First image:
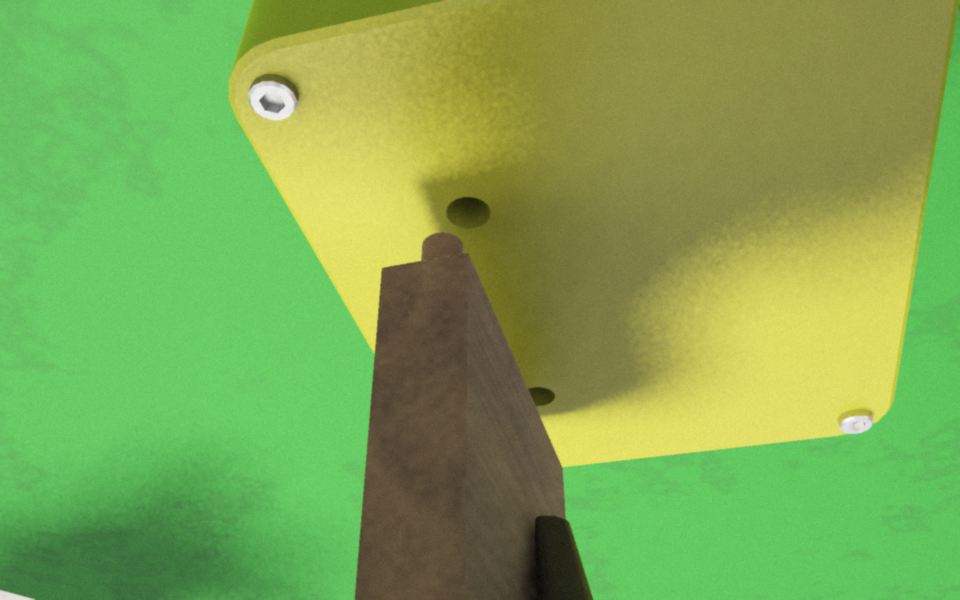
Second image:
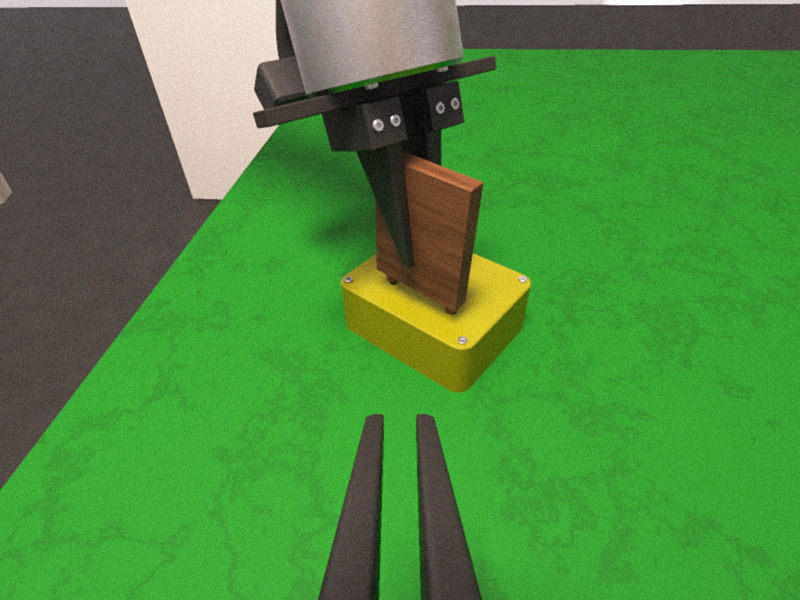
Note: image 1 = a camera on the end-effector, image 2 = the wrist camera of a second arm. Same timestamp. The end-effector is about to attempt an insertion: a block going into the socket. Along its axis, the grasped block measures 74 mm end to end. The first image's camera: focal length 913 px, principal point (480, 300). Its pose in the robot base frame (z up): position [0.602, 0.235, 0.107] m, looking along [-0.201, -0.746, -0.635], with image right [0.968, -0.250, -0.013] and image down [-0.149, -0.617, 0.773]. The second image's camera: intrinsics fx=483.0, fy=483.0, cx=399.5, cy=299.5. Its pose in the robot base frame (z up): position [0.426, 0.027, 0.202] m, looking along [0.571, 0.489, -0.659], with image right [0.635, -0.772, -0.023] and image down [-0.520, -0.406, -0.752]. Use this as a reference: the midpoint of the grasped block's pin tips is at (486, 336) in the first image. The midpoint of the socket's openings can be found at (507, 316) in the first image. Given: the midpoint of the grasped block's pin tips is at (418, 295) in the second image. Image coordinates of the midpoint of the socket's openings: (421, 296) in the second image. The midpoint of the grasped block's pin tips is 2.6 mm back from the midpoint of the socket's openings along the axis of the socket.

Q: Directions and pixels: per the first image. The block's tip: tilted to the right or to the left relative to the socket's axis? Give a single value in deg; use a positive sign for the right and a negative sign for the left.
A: -1
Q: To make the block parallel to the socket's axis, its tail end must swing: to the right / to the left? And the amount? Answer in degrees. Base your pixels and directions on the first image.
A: left, 1°
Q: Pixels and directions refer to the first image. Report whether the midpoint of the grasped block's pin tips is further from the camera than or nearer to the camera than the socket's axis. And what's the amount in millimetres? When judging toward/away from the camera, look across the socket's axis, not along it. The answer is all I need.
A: further, 1 mm
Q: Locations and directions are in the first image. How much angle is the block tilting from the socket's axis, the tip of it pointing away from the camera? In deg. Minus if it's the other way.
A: -3
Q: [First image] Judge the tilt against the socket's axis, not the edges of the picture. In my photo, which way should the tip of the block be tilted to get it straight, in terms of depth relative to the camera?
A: Away from the camera
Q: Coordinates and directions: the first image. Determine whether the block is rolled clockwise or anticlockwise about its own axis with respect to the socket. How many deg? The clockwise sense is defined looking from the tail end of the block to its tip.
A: anticlockwise, 1°
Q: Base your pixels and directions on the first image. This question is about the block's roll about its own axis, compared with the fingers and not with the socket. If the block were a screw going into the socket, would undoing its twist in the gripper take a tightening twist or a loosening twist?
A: It would take a tightening twist of 15 degrees.
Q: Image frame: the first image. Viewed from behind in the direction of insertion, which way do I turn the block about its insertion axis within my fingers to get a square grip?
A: Clockwise
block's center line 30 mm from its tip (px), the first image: (488, 565)
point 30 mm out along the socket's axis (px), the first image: (508, 533)
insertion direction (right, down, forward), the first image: [0.01, -0.77, 0.63]
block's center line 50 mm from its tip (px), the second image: (423, 214)
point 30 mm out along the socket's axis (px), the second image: (422, 249)
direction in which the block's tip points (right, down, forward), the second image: [-0.02, 0.73, 0.68]
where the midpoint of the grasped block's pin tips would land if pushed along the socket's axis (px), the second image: (418, 299)
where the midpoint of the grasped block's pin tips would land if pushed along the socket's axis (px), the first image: (487, 320)
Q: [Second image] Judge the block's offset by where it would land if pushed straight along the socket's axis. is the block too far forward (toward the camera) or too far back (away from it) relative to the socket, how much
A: too far forward, 2 mm
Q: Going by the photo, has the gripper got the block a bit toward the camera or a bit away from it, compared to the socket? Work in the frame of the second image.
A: A bit toward the camera, 2 mm.
